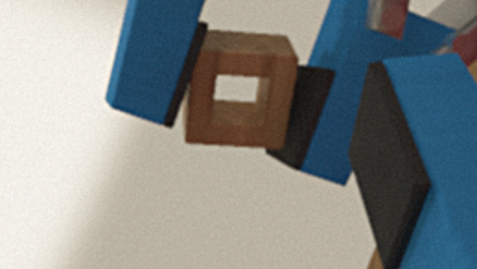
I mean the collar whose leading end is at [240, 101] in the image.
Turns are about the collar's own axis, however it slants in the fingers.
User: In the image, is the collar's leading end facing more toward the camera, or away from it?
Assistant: toward
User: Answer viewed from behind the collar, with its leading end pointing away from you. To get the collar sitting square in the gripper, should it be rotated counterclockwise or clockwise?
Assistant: counterclockwise
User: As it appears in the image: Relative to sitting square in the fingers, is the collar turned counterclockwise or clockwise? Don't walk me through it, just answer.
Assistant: counterclockwise
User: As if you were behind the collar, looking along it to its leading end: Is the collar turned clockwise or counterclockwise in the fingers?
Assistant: clockwise
